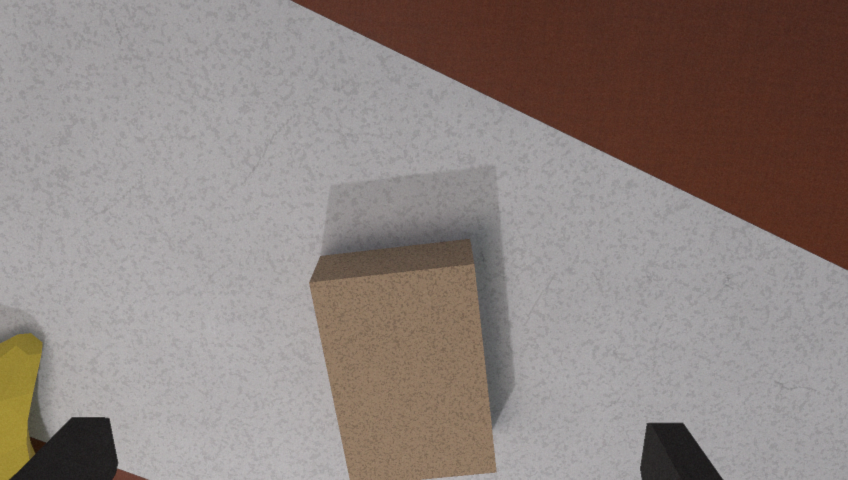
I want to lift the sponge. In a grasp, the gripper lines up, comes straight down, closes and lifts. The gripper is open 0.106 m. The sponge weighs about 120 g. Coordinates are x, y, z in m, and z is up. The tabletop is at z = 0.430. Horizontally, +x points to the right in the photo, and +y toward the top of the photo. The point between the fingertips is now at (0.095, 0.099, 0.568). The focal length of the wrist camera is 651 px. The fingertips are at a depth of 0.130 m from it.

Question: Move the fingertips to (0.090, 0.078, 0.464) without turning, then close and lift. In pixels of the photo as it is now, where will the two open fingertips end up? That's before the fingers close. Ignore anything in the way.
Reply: (241, 306) and (535, 308)

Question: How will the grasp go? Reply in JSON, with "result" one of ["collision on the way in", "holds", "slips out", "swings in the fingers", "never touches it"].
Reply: {"result": "never touches it"}

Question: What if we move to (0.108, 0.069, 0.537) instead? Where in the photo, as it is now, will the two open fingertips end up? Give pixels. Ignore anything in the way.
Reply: (235, 461) and (642, 465)

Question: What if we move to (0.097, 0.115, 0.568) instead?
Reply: (114, 375) and (666, 380)

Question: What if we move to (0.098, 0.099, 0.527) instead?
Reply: (198, 340) and (608, 344)

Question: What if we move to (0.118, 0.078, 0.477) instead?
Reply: (311, 322) and (622, 325)

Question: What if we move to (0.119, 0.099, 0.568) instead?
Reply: (234, 441) and (765, 446)
